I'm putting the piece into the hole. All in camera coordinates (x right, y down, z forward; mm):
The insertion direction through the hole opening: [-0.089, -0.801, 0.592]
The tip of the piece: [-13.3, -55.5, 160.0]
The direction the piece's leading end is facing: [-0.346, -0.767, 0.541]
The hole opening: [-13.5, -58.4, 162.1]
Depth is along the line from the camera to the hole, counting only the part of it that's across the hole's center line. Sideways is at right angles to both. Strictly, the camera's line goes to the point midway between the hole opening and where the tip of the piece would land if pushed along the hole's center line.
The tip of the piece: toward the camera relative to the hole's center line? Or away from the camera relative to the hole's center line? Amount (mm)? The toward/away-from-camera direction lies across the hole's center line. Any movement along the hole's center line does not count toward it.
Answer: 0 mm

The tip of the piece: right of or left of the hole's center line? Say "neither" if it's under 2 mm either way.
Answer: neither

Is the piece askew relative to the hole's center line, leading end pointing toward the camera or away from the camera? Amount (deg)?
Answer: toward, 1°

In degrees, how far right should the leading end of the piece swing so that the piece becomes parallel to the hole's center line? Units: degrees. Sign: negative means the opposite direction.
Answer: 15
